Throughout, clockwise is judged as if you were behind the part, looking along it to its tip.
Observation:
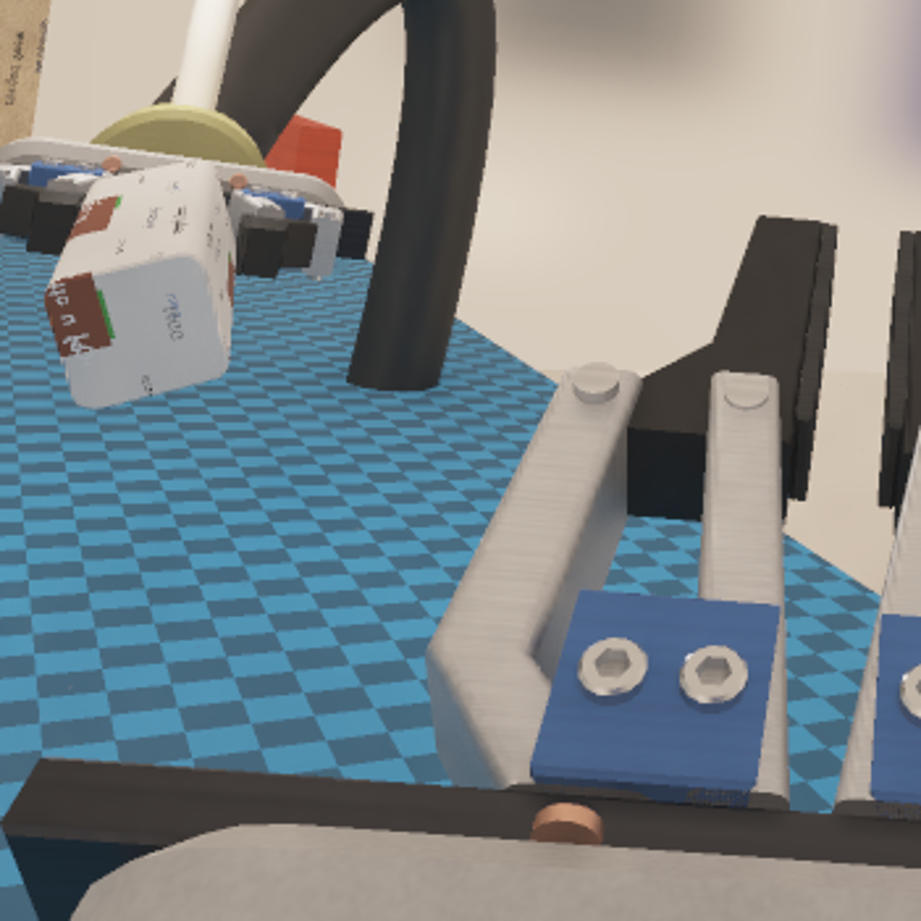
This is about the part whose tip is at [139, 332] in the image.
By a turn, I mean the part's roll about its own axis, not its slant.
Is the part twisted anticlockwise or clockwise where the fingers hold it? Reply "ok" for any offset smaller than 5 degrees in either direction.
clockwise

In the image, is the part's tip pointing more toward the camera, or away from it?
toward
